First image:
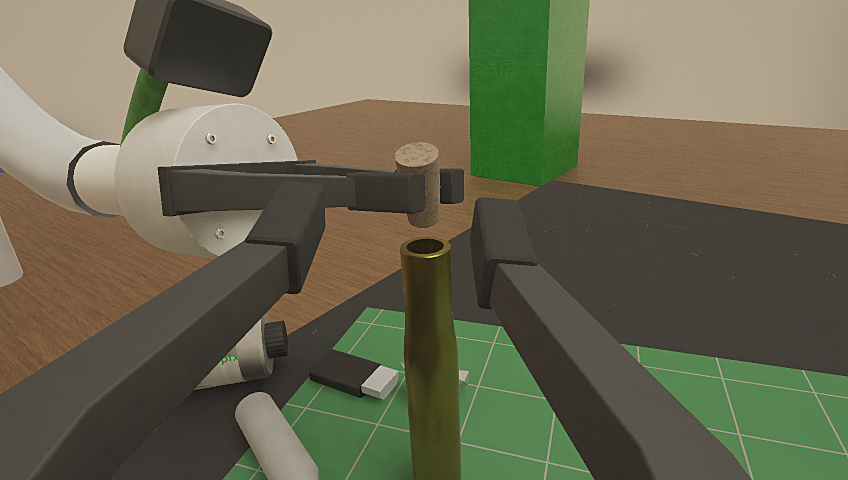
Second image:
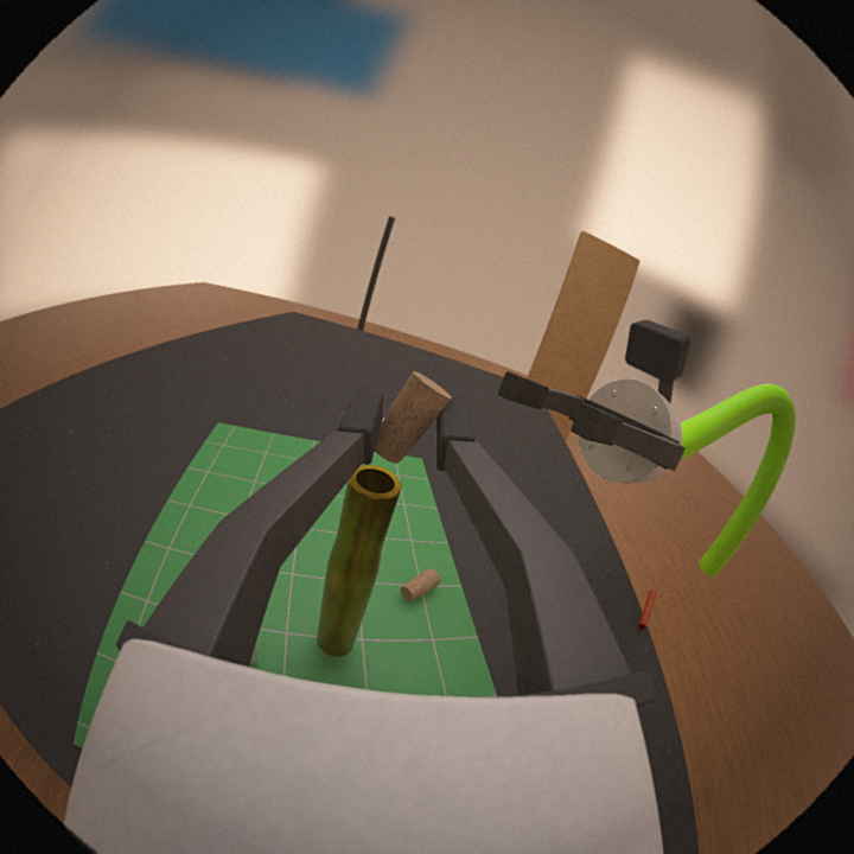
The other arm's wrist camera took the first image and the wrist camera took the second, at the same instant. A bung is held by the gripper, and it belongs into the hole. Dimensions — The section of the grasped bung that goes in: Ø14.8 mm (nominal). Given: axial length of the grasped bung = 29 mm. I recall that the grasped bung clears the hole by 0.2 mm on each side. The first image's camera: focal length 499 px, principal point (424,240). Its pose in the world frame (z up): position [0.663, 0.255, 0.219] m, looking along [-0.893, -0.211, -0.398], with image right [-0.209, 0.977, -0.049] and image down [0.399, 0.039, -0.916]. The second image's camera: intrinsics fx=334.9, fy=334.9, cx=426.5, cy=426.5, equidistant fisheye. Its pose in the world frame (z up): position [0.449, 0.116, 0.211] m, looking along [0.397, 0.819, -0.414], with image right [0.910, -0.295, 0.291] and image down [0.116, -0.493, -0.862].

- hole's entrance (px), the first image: (425,246)
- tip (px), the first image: (423,217)
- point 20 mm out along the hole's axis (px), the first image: (422,199)
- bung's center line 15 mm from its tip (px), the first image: (420,186)
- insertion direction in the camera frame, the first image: [0.05, 0.92, 0.40]
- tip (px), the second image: (385,452)
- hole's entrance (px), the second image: (375,480)
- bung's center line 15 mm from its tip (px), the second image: (408,418)
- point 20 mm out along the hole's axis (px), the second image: (387,435)
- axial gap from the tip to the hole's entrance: 12.8 mm
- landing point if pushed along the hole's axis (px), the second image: (378,480)
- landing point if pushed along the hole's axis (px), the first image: (425,247)
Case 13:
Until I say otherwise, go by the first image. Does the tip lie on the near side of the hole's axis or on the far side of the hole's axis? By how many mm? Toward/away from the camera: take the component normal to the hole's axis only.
near side, 1.1 mm
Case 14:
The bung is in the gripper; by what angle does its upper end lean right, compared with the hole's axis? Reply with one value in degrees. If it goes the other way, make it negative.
-2.7
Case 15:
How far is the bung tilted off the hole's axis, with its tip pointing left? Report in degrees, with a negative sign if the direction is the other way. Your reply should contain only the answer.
-2.7
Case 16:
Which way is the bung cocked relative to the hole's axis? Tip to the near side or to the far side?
far side
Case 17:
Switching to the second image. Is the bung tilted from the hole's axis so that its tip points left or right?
left
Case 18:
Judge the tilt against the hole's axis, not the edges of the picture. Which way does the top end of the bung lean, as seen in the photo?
Right
